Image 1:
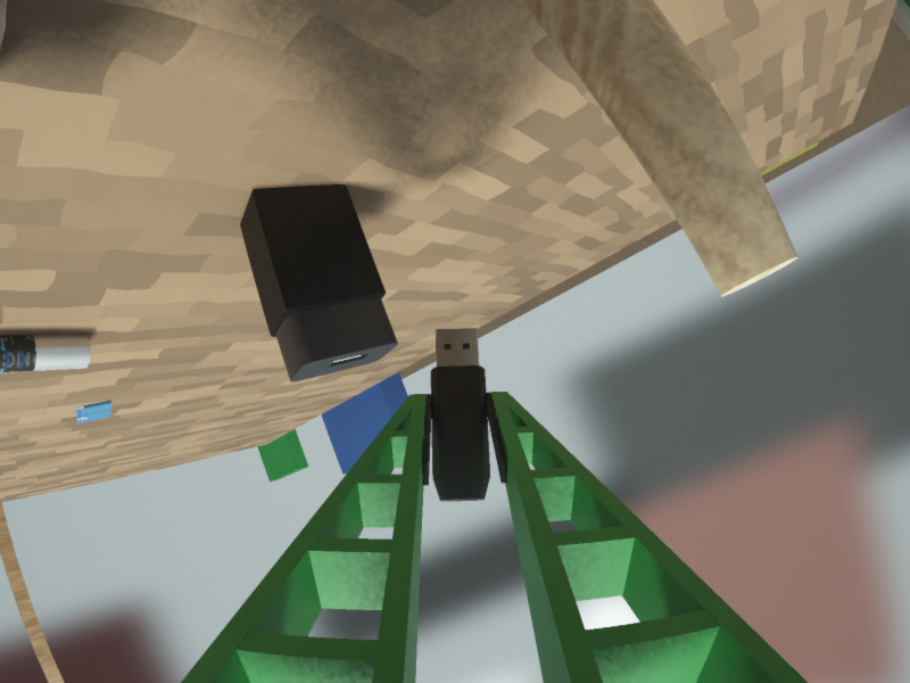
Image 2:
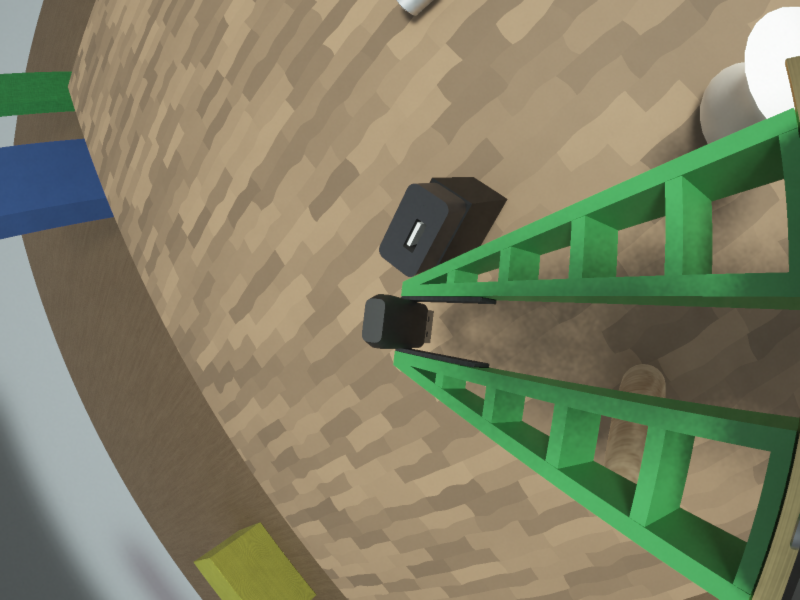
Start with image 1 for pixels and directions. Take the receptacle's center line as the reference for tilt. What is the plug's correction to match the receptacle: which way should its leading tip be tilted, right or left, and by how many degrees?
Left, 20 degrees
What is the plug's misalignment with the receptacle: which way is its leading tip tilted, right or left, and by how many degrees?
Right, 20 degrees
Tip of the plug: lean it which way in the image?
Left
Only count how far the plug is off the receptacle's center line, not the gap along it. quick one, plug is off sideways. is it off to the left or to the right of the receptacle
to the right
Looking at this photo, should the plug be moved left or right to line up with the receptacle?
It should be moved left.
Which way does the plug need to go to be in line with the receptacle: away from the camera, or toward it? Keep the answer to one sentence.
It needs to go away from the camera.
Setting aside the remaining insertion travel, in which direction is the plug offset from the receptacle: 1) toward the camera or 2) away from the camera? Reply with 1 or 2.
1
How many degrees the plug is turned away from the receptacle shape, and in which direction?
32° counterclockwise
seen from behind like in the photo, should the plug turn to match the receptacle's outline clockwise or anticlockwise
clockwise
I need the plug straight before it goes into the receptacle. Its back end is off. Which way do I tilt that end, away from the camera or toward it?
Away from the camera.
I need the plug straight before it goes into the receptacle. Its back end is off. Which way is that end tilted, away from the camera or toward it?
Toward the camera.
